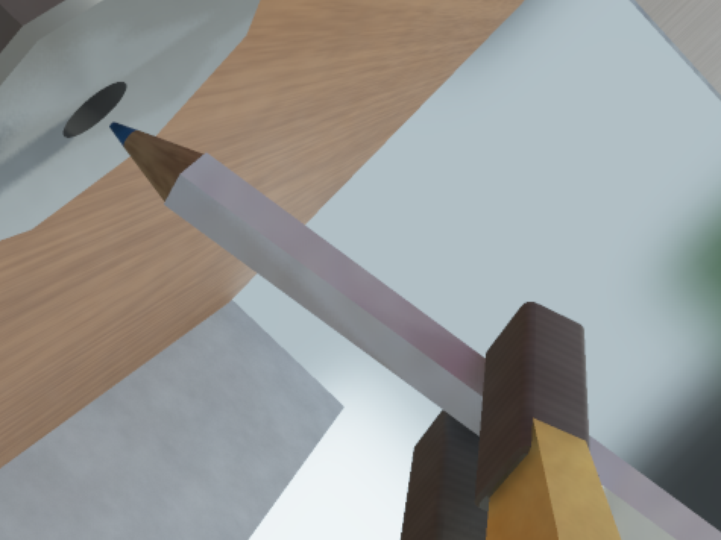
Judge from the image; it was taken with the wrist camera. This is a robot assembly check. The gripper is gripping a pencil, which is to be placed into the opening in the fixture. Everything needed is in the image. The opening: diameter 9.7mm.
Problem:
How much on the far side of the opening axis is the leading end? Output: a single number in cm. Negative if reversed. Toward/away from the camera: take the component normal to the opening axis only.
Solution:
0.0
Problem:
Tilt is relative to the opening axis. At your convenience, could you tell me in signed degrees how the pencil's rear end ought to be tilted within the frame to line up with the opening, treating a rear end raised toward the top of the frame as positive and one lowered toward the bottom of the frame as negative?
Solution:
-7.6°
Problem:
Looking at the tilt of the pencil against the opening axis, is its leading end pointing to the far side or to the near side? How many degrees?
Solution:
8.2 degrees to the far side
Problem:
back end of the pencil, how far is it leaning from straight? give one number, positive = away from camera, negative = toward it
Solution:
-8.2°
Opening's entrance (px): (95, 109)
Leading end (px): (112, 125)
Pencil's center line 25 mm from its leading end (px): (278, 247)
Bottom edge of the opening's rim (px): (64, 136)
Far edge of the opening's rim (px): (103, 117)
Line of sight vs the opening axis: 73.9 degrees
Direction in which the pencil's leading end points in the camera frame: [-0.80, -0.60, -0.03]
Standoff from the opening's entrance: 0.3 cm
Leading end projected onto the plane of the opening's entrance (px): (96, 109)
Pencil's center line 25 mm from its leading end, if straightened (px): (263, 270)
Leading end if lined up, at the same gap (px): (111, 125)
